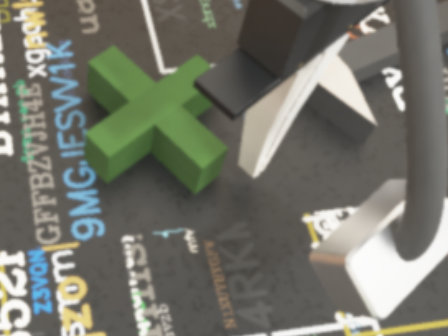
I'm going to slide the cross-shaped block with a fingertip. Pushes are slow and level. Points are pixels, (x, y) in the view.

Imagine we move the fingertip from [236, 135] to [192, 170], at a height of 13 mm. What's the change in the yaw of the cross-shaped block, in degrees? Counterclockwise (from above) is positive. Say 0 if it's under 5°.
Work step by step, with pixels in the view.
In the view, it goes mostly left.
The center of mass is at [153, 117].
The push's line passes below the center of mass.
Pushing left, below the center of mass, turns it clockwise.
Answer: -23
